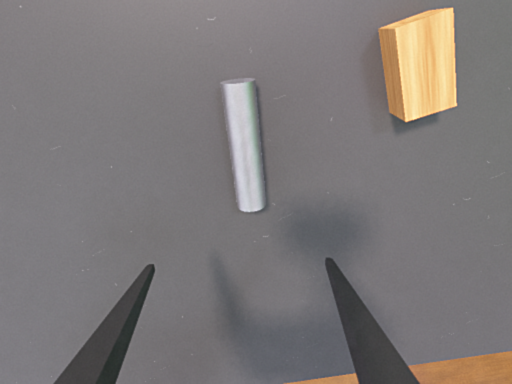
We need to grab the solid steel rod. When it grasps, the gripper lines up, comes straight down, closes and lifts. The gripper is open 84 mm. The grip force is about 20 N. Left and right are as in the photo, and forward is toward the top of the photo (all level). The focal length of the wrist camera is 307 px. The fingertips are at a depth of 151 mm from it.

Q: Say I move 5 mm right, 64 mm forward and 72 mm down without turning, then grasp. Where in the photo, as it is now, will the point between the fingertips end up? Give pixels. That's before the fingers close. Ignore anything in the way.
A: (249, 101)

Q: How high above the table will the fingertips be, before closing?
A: 6 mm

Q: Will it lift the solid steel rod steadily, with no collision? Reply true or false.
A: true
